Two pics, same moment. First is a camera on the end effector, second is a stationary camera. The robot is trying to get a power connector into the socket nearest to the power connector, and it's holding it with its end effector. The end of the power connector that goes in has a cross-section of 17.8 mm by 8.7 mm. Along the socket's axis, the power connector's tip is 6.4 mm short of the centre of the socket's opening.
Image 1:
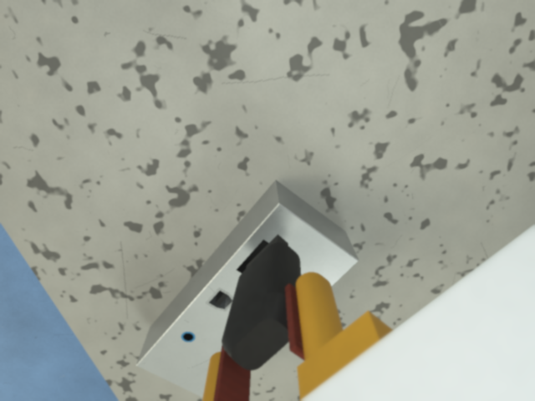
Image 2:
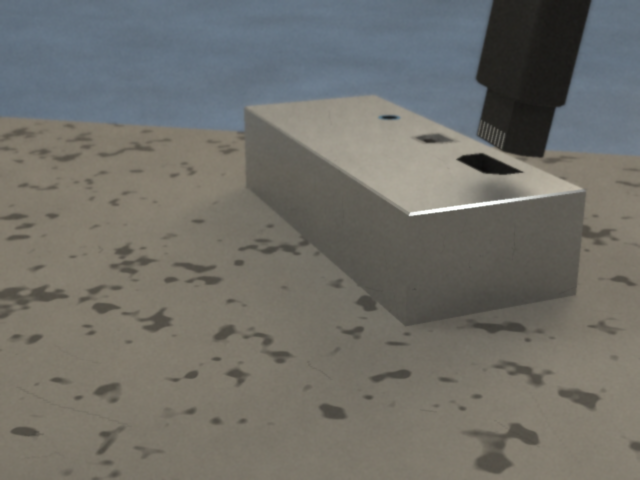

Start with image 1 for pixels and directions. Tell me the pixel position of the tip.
(270, 256)
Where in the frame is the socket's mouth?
(258, 260)
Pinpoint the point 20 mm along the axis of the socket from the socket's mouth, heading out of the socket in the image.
(258, 292)
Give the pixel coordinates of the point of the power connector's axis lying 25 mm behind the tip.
(266, 291)
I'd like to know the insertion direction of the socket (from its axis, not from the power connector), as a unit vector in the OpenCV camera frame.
[-0.03, -0.41, 0.91]
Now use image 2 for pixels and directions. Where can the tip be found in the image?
(505, 145)
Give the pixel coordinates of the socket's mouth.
(486, 164)
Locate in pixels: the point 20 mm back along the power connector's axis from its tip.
(527, 56)
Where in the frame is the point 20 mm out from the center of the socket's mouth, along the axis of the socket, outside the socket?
(491, 78)
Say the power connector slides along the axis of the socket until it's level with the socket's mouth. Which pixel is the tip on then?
(504, 172)
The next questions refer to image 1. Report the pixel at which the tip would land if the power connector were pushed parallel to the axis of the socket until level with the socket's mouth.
(269, 247)
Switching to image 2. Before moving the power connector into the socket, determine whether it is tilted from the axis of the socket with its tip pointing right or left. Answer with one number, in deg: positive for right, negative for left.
-9
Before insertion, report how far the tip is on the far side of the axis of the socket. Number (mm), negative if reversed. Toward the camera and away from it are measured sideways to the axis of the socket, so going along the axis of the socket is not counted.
-6
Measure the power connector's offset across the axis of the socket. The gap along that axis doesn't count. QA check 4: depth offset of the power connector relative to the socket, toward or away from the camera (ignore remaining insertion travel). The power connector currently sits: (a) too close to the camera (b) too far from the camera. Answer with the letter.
a
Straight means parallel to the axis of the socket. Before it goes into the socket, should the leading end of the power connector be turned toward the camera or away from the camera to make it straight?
away
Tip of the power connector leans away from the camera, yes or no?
No
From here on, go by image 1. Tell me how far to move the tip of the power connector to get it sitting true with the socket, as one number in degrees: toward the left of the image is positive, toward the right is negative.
5°
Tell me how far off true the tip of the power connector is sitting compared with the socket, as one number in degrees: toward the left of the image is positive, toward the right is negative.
-5°
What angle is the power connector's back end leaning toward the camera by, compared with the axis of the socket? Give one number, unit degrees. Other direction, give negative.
8
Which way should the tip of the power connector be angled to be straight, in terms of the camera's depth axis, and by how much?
Toward the camera, 8°
